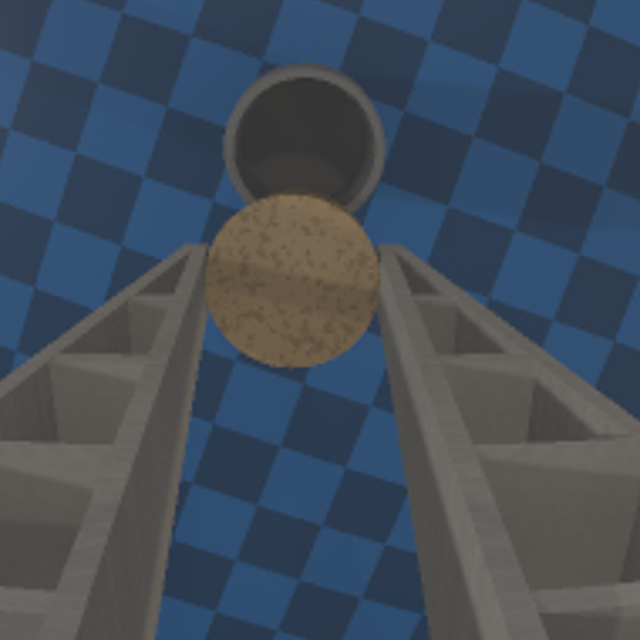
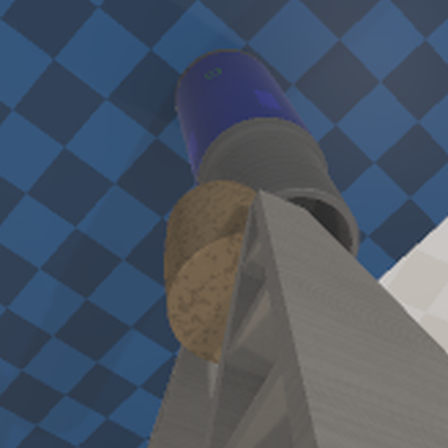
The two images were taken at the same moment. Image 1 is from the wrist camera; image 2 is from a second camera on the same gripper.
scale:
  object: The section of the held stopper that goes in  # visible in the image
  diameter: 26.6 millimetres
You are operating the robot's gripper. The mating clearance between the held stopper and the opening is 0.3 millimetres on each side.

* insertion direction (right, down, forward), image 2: [-0.17, -0.59, 0.79]
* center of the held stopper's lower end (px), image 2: (218, 228)
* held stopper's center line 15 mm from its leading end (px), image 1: (296, 266)
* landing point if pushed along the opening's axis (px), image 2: (217, 222)
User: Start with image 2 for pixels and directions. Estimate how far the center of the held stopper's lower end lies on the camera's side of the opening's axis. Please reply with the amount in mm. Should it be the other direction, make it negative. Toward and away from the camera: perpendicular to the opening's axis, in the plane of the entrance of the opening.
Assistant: +13.8
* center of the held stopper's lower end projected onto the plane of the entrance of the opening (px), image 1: (300, 249)
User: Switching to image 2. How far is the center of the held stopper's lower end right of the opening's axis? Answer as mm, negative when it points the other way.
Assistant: -13.8
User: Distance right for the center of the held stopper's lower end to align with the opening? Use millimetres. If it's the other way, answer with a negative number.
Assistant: +13.8
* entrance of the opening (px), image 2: (294, 250)
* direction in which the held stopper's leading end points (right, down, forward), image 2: [-0.20, -0.56, 0.81]
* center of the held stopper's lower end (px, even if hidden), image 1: (300, 251)
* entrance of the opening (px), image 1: (304, 148)
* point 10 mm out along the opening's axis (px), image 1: (304, 151)
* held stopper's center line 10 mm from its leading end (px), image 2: (226, 250)
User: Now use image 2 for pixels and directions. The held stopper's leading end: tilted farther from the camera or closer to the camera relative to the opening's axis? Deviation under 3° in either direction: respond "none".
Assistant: none
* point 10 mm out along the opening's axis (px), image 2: (304, 274)
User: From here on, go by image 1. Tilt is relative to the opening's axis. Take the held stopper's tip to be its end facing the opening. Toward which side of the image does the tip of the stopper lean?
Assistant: Right
